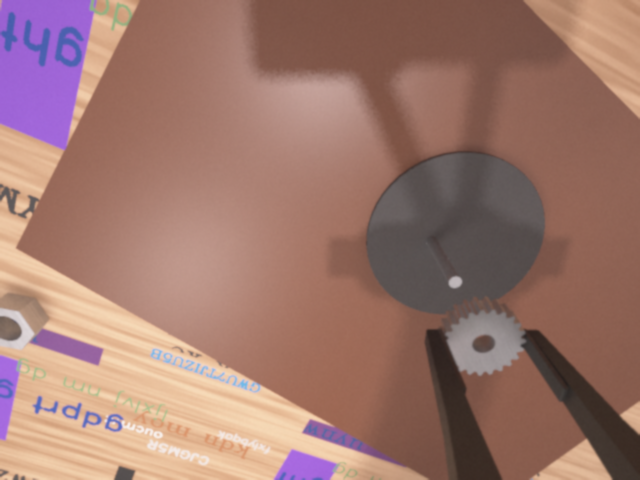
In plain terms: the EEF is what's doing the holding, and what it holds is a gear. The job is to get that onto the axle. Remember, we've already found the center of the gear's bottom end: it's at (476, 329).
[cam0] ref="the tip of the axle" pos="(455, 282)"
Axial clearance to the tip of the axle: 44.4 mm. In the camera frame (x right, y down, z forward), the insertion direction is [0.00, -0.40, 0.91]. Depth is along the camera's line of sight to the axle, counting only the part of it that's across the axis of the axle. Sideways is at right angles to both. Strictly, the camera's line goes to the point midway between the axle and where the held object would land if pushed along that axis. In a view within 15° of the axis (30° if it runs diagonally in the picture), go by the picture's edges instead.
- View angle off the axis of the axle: 34°
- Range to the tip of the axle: 22.9 cm
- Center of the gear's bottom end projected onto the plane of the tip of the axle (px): (448, 277)
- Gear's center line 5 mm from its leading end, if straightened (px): (481, 336)

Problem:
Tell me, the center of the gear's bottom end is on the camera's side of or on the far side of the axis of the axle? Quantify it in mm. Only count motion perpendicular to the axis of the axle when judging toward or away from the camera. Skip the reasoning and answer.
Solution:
4.4 mm to the camera's side

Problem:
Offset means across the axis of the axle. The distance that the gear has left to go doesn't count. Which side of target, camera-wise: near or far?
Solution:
Near.

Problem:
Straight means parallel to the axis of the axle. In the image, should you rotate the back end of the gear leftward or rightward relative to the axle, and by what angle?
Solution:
Rightward, 3°

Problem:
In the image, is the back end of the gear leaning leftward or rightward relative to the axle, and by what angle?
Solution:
Leftward, 3°
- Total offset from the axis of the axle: 4.8 mm
